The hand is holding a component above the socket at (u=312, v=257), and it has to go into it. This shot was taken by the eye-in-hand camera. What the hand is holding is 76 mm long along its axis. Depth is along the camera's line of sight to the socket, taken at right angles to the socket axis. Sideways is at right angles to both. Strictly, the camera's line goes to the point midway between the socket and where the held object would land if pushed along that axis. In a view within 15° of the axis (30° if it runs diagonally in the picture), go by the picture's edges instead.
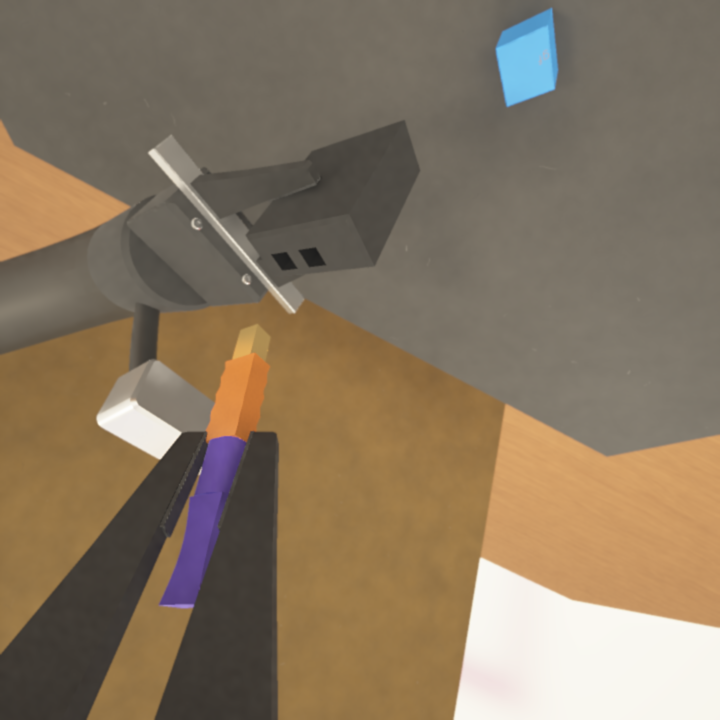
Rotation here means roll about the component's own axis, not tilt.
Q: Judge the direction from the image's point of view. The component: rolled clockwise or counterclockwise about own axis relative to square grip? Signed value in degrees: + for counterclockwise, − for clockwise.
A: +23

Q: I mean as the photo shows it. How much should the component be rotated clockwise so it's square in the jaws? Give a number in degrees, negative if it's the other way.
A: +23

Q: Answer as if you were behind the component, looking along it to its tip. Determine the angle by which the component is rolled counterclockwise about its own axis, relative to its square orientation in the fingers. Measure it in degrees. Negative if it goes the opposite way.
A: +23

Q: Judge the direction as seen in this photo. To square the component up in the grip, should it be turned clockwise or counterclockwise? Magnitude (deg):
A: clockwise, 23°
